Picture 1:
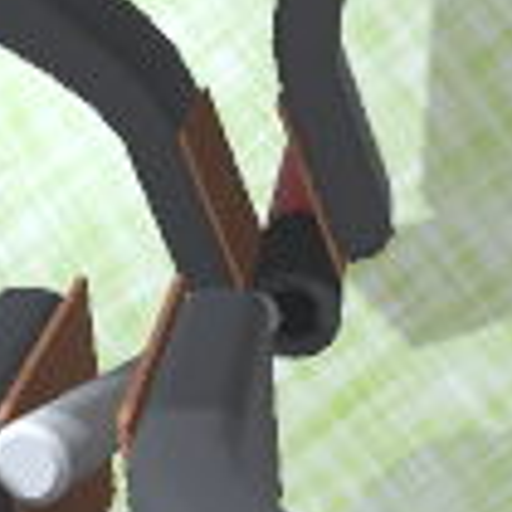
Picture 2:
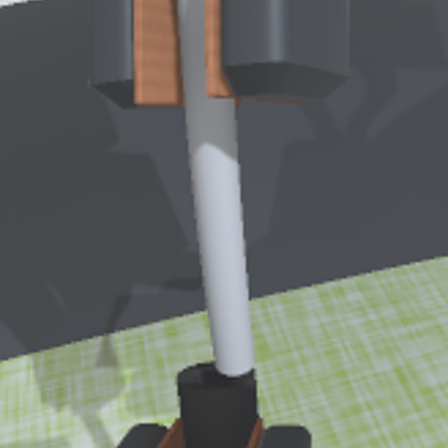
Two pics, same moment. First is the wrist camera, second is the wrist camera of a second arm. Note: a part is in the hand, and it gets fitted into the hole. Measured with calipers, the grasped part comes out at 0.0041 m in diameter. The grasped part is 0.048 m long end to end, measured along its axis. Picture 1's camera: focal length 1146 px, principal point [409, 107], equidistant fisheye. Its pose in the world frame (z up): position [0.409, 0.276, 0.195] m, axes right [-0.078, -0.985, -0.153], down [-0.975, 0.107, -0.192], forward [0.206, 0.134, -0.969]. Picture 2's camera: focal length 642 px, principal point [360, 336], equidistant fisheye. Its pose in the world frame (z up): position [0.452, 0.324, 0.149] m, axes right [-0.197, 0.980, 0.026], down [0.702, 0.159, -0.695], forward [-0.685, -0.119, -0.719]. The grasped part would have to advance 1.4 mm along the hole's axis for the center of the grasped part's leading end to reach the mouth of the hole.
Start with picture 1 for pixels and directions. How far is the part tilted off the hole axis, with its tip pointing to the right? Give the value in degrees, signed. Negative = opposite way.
11
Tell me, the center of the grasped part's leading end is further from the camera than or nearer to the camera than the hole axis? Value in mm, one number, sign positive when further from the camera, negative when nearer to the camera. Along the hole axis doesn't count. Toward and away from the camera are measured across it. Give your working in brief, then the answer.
Picture 1: tip at [257, 315], hole at [292, 316]
Picture 2: tip at [235, 366], hole at [215, 374]
Let g be the gap along the axis, d the offset away from picture 1's camera, and s the offset to the right in picture 1
s ≈ -3.0 mm
In picture 1 it looks 0.4 mm out along the axis: 0.44 g + 0.9 d + 0.03 s = 0.4
In picture 2 it looks 0.6 mm out along the axis: 0.94 g + 0.25 d + 0.24 s = 0.6
Solving: g = 1.4 mm, d = -0.2 mm
Final answer: -0.2
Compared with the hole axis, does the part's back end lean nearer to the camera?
yes
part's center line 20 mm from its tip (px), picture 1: [191, 359]
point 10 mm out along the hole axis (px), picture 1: [284, 370]
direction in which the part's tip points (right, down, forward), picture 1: [0.10, 0.03, 0.99]
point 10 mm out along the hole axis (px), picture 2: [207, 282]
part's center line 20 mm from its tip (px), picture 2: [215, 184]
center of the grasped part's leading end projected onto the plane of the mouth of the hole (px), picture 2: [236, 379]
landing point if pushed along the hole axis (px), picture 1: [259, 308]
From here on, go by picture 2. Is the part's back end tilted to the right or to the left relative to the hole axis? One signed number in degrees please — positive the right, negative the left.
-2
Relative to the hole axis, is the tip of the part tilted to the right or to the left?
right
